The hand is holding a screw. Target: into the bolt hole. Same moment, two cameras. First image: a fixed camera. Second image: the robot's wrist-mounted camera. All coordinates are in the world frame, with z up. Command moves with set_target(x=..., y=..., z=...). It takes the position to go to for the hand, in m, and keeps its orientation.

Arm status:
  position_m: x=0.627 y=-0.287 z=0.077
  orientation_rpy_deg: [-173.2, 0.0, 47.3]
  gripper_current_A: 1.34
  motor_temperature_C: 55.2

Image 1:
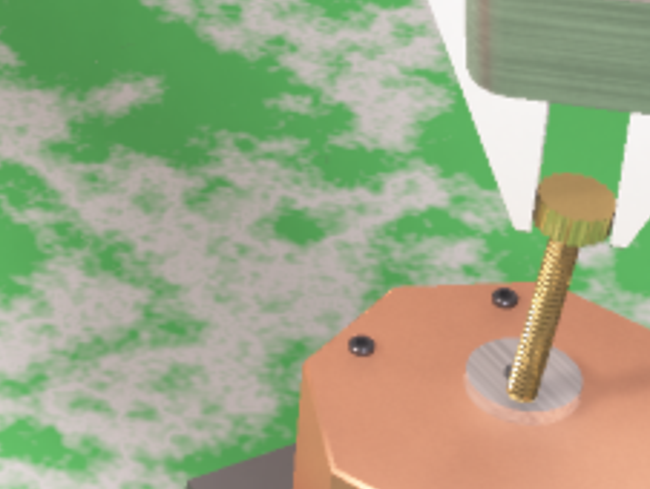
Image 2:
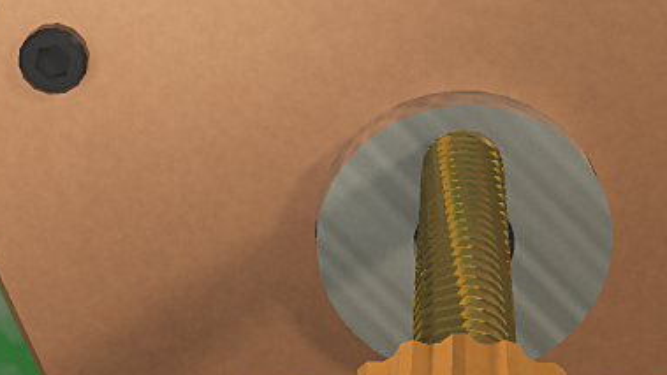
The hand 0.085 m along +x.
set_target(x=0.712, y=-0.287, z=0.077)
